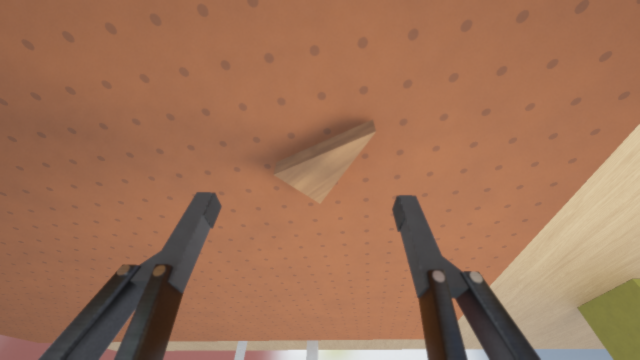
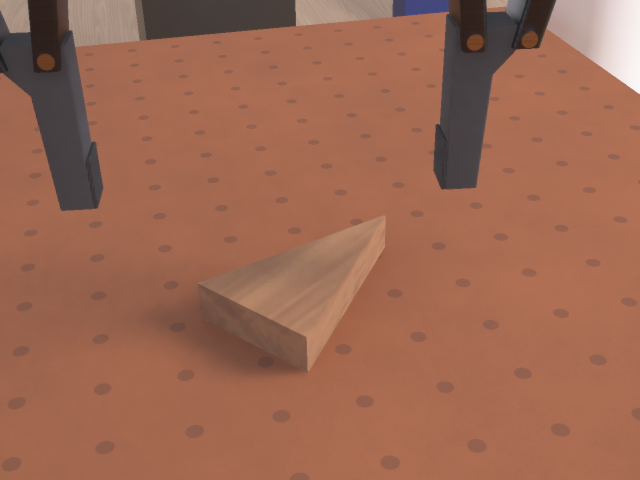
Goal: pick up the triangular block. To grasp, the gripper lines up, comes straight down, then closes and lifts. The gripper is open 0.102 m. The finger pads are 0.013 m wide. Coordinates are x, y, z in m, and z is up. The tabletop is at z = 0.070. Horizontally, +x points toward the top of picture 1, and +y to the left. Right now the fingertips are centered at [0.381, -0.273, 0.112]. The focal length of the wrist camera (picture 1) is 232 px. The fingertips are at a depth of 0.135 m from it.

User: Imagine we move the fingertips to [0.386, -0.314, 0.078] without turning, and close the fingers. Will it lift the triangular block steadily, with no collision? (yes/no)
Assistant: no

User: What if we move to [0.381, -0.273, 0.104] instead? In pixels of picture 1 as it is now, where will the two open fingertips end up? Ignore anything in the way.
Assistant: [223, 189] and [391, 191]

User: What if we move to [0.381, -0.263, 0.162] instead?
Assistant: [157, 289] and [395, 294]

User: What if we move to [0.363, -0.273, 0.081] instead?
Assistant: [240, 183] and [379, 185]

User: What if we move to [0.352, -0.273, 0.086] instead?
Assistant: [241, 198] and [378, 200]

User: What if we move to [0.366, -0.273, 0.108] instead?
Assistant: [227, 210] and [387, 212]

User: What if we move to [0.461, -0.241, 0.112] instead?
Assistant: [53, 44] and [352, 46]

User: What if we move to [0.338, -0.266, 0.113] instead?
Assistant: [227, 240] and [371, 243]
